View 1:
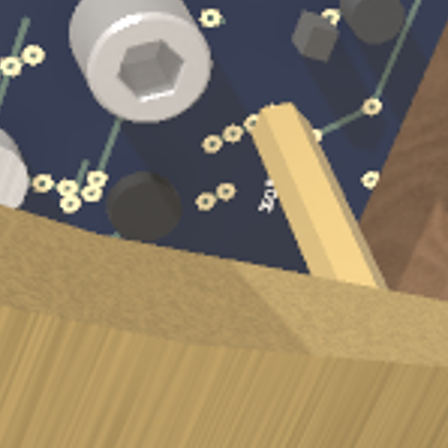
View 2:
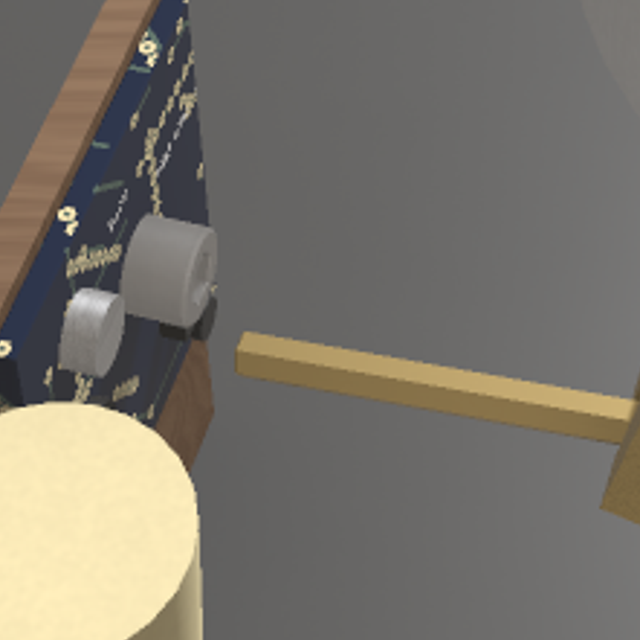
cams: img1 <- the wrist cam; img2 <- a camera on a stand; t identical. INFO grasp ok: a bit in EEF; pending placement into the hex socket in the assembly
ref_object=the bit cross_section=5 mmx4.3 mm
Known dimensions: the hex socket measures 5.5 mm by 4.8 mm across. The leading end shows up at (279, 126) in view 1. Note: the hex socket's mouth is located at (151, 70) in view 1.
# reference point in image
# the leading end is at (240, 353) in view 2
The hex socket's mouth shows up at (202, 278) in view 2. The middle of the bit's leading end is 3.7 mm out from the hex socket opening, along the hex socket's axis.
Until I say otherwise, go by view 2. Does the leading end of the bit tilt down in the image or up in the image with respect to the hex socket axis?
down
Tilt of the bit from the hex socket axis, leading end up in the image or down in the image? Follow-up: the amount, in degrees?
down, 3°
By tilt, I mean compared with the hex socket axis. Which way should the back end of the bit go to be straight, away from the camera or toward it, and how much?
Away from the camera, 4 degrees.
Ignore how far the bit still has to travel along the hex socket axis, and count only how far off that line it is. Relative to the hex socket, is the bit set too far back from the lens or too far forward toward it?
Too far back from the lens, 8.4 mm.
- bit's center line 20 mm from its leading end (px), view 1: (334, 247)
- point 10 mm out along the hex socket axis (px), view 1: (183, 129)
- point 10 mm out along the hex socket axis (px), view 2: (295, 299)
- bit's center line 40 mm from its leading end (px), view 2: (612, 420)
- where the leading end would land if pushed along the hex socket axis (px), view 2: (206, 345)
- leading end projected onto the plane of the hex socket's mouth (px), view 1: (266, 104)
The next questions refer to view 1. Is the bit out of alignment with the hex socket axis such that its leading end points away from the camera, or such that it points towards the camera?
away
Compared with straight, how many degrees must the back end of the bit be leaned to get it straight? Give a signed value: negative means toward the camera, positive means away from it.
+3°
